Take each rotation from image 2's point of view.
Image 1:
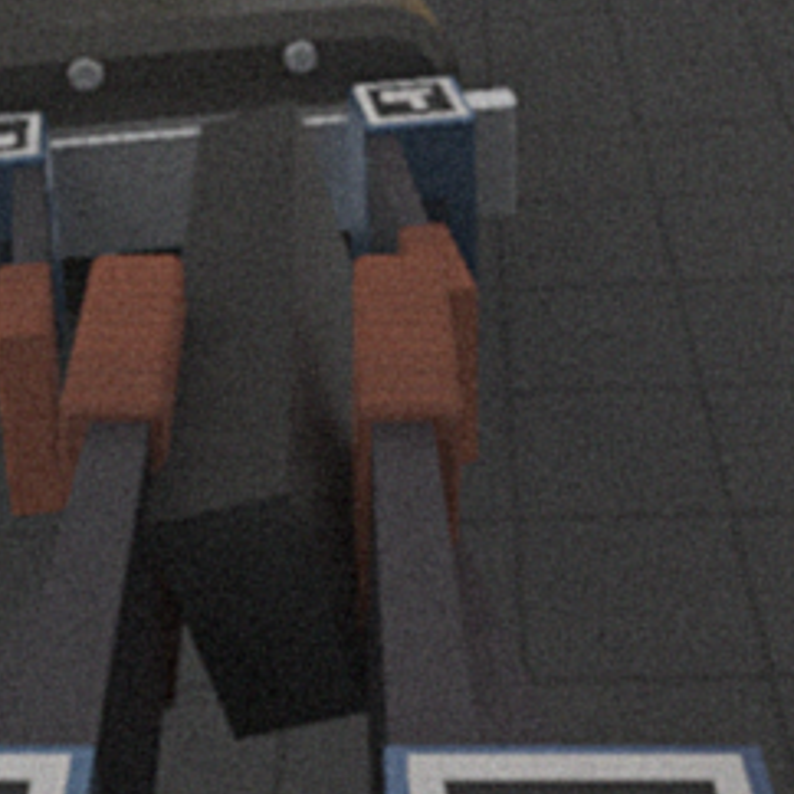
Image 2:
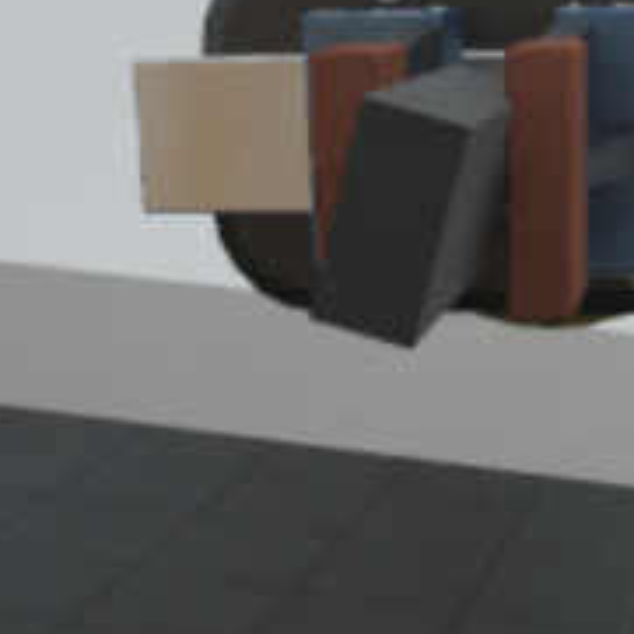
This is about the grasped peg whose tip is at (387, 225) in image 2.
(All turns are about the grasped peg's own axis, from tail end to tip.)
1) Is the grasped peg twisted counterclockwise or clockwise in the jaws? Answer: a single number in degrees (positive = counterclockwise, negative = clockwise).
-16
